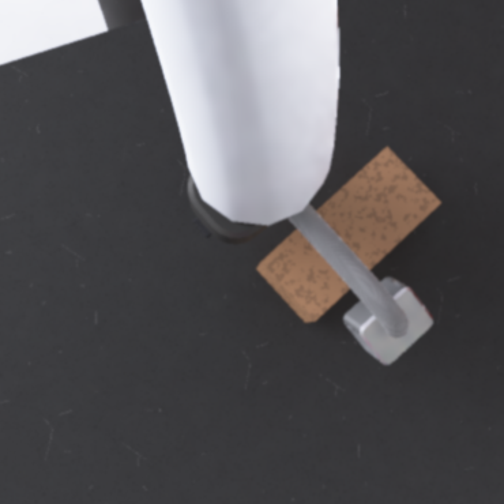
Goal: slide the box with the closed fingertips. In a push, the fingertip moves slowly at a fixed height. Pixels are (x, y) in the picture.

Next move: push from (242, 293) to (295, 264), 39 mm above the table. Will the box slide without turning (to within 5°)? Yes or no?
Yes
